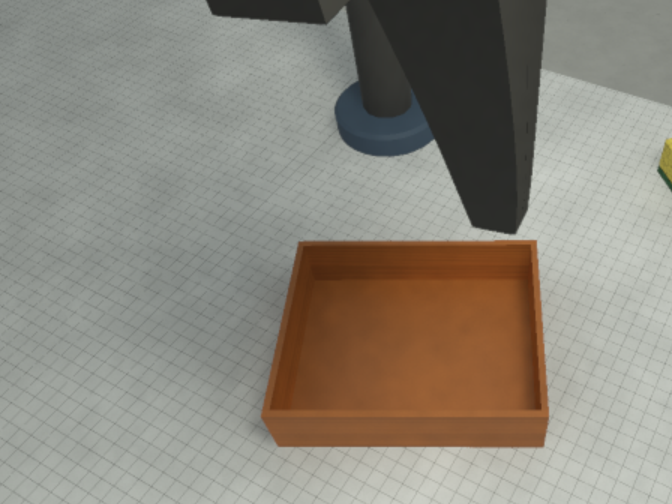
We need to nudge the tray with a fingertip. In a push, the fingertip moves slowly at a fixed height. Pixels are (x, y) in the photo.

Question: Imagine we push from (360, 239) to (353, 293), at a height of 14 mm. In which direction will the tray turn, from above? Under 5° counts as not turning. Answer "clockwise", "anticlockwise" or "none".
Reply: anticlockwise
